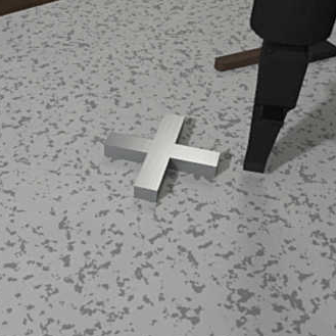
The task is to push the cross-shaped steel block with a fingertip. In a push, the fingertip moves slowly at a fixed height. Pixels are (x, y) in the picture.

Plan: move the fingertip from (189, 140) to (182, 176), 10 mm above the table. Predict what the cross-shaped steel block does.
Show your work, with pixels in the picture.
In the picture, it goes mostly down.
The center of mass is at (160, 154).
The push's line passes right of the center of mass.
Pushing down, right of the center of mass, turns it clockwise.
Answer: It slides, and turns clockwise by about 35° (seen from above).
